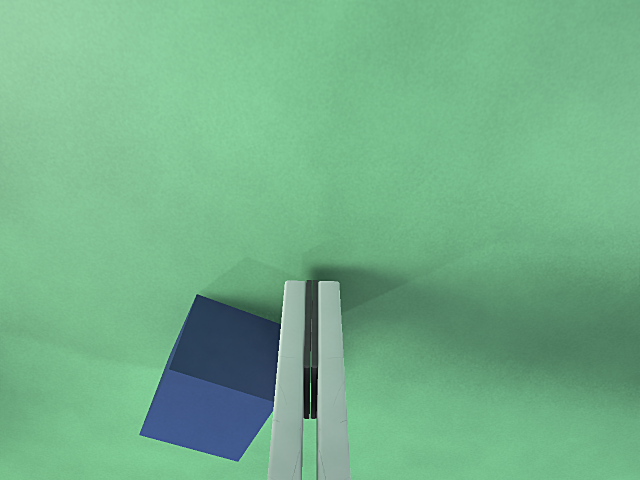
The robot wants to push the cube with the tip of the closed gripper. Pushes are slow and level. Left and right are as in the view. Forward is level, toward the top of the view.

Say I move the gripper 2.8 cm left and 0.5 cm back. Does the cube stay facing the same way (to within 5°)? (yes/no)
no

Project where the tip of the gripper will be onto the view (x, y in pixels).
[212, 321]

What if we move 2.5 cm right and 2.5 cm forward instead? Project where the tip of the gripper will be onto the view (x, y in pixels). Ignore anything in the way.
[411, 227]

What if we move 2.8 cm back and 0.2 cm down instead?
[312, 368]
